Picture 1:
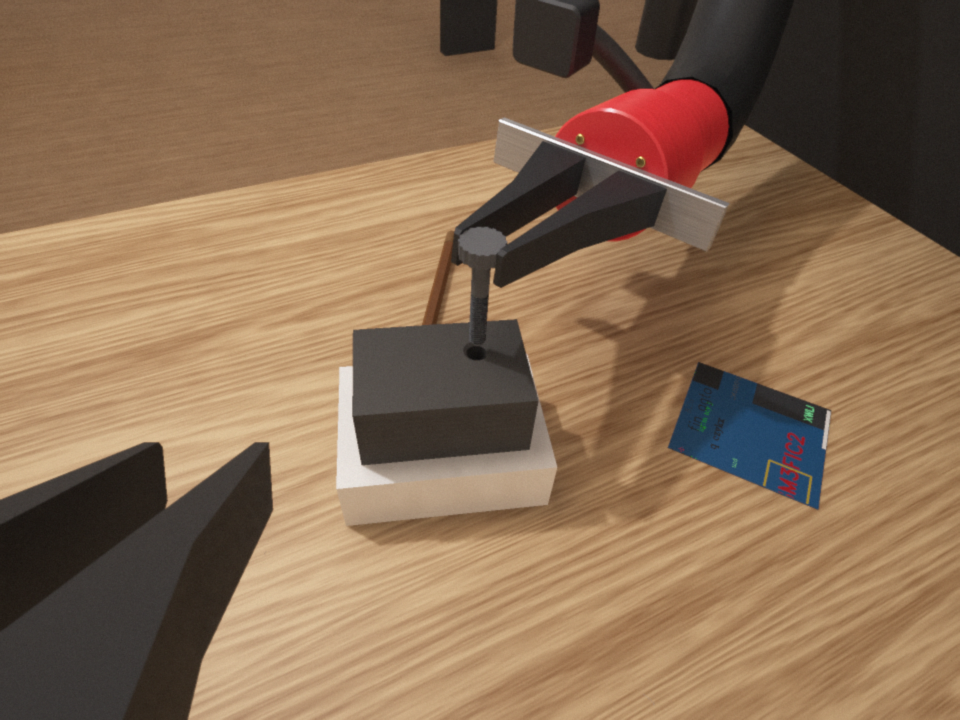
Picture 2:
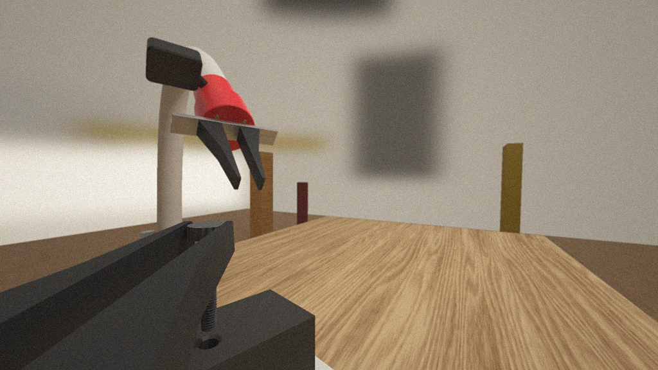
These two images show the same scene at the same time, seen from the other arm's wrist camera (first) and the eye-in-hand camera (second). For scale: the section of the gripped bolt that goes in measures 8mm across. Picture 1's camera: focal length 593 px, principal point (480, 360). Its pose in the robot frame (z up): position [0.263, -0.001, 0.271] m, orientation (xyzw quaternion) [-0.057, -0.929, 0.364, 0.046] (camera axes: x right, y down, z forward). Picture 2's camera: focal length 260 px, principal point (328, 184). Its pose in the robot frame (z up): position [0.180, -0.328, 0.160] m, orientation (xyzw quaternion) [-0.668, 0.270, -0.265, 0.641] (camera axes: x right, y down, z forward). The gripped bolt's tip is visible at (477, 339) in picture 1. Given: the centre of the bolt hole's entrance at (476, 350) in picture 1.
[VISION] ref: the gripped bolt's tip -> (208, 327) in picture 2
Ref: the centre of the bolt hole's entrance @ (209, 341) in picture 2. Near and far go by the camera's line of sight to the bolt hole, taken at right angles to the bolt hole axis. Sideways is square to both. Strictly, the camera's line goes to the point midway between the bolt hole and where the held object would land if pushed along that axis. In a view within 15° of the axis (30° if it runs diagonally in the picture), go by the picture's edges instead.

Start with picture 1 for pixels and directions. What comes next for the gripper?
It's lined up and straight, so push it straight in.
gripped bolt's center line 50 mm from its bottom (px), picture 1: (482, 250)
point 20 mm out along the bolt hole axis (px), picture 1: (478, 319)
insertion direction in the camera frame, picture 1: [-0.04, 0.68, 0.73]
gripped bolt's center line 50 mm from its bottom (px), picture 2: (207, 232)
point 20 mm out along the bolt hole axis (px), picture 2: (208, 304)
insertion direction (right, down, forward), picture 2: [-0.01, 1.00, 0.04]
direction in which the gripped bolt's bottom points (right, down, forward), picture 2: [-0.01, 1.00, 0.04]
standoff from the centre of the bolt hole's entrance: 7.5 mm
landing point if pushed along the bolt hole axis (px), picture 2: (209, 341)
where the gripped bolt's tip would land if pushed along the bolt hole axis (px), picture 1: (476, 350)
